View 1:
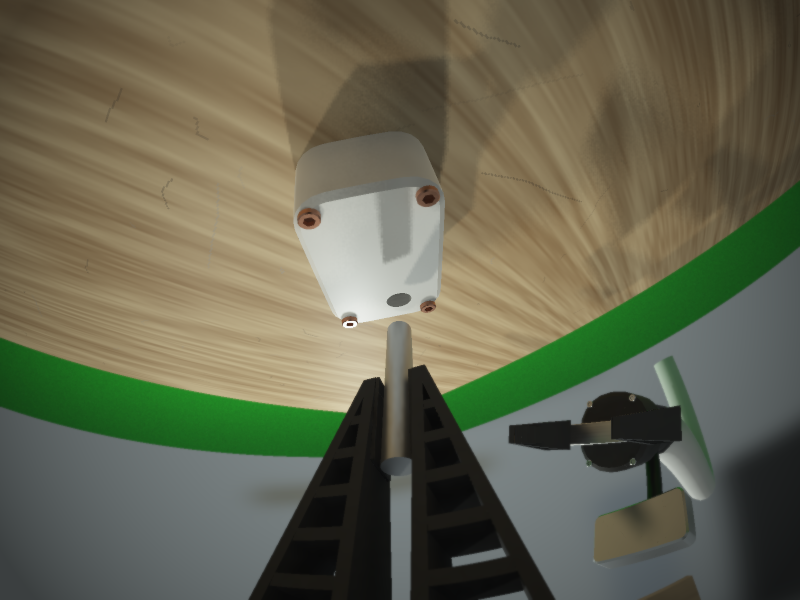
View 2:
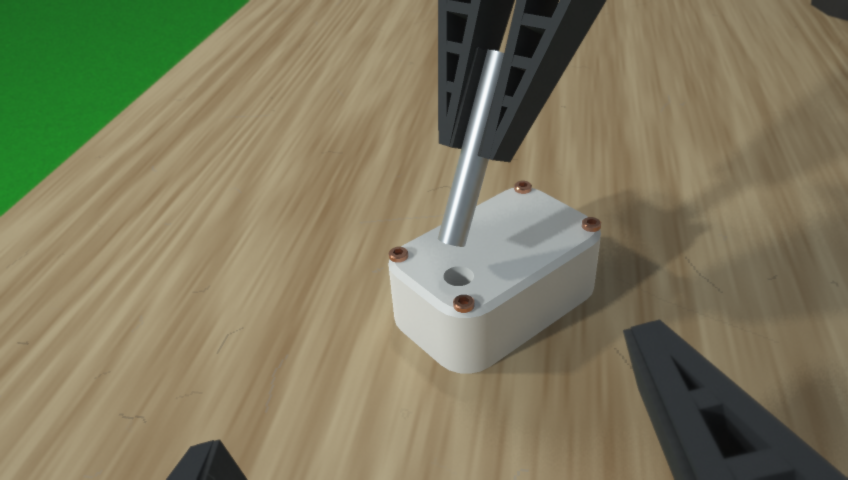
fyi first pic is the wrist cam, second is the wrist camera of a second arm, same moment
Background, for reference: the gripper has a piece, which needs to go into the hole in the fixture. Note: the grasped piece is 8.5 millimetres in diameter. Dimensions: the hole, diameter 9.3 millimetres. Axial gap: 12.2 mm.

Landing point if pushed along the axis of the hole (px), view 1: (393, 302)
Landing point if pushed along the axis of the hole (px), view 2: (452, 273)
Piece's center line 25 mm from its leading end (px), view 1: (399, 379)
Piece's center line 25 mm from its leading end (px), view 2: (473, 160)
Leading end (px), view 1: (399, 330)
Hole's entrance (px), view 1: (399, 300)
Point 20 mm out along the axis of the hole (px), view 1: (409, 349)
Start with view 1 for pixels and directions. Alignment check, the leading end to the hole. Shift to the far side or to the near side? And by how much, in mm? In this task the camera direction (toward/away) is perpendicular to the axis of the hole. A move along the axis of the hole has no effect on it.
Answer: Near side, 0.5 mm
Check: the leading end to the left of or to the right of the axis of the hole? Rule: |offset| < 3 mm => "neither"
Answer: neither
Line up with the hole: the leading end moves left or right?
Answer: Right
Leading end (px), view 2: (451, 242)
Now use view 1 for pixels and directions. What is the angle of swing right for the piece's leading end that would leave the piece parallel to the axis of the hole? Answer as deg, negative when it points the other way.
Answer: -6
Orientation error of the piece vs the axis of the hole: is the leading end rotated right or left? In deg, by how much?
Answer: Right, 6°
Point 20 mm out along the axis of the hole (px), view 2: (457, 223)
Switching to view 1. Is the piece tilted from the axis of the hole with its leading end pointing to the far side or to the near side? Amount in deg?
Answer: Far side, 29°
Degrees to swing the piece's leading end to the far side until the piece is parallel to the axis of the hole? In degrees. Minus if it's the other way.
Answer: -29
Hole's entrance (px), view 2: (458, 276)
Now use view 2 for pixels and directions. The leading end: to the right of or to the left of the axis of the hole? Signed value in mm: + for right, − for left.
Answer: -1.8
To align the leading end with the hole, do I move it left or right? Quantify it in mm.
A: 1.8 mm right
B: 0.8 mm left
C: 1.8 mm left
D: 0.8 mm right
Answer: A
